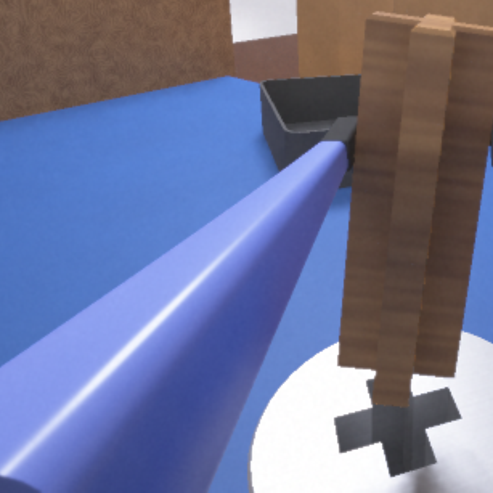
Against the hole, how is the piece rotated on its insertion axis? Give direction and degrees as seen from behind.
Clockwise 21°

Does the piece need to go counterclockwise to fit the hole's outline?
Yes

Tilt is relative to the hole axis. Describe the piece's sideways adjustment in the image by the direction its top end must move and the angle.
Left, 5°

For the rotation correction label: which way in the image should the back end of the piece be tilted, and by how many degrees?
Left, 5°

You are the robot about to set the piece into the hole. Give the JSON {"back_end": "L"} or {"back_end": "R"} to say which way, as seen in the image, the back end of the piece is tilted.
{"back_end": "R"}

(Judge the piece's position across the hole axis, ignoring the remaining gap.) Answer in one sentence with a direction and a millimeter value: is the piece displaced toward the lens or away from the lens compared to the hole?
It is displaced 4.0 mm toward the lens.
